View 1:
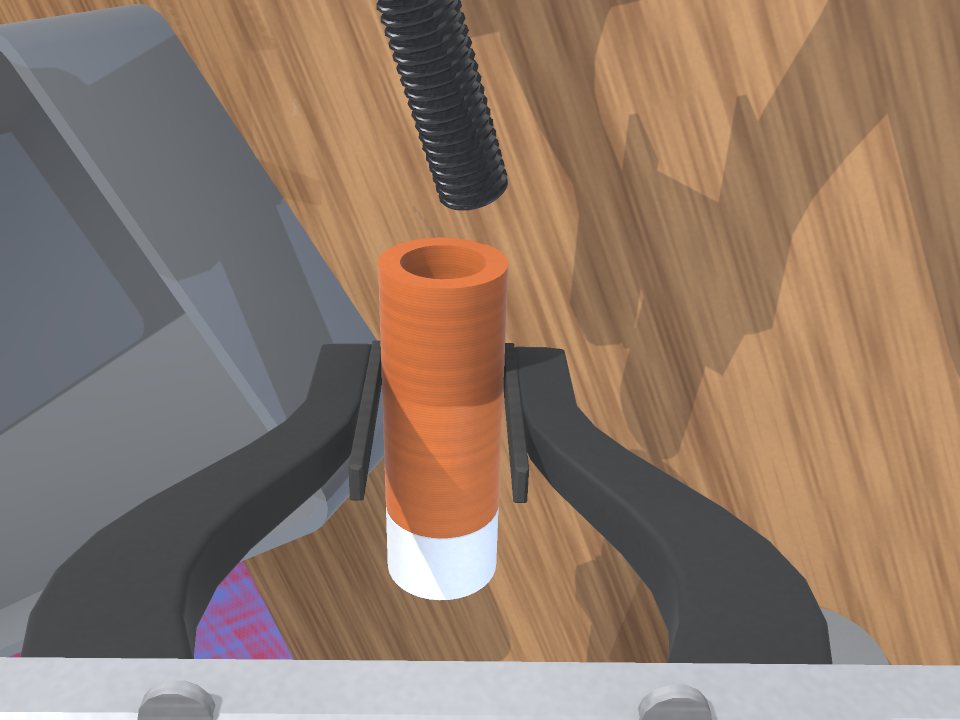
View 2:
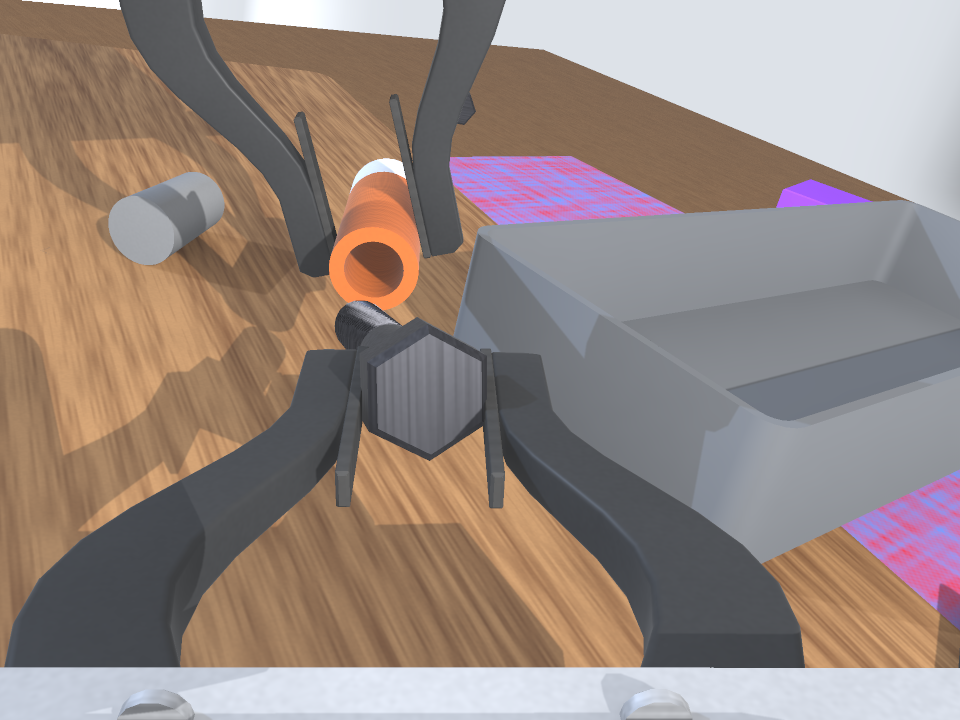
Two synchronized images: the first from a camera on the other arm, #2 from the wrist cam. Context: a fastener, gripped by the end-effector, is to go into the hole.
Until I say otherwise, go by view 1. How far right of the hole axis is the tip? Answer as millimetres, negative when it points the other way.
4.1
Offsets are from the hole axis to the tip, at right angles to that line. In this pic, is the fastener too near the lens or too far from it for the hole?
Too far
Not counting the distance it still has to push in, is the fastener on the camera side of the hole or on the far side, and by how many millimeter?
On the far side, 7.9 mm.
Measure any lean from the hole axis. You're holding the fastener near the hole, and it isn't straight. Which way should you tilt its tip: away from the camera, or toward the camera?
toward
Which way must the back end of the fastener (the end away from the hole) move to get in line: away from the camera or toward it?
Away from the camera
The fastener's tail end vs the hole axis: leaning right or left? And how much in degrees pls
left, 16°
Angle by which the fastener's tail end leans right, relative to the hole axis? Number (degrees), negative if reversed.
-16
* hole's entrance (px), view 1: (443, 261)
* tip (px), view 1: (474, 191)
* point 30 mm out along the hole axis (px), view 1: (444, 25)
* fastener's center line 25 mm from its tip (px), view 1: (422, 16)
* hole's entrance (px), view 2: (373, 269)
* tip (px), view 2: (359, 325)
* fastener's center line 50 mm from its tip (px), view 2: (410, 375)
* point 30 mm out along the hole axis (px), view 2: (362, 334)
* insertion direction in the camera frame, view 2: [-0.04, -0.44, 0.90]
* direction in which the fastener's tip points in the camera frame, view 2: [-0.26, -0.18, 0.95]
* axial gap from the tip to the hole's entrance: 7.2 mm
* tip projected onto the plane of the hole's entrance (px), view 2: (362, 310)
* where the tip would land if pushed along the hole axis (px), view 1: (473, 240)
